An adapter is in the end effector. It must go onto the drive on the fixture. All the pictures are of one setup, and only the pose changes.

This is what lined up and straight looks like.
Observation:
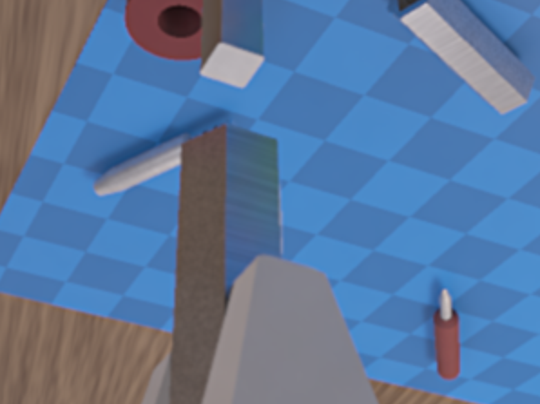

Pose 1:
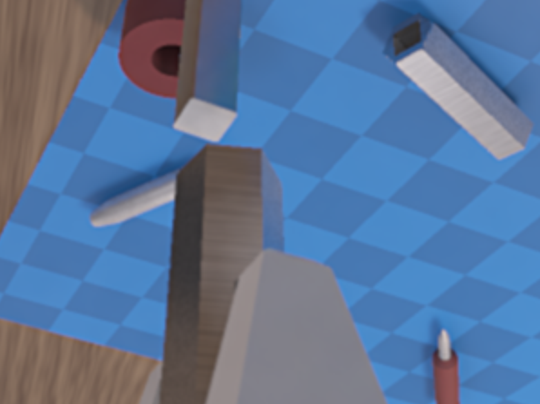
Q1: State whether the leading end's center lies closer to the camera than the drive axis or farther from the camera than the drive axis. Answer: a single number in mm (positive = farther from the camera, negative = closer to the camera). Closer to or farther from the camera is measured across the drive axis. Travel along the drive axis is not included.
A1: 0.1
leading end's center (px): (229, 177)
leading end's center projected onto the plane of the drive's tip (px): (232, 122)
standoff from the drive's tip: 8.9 mm
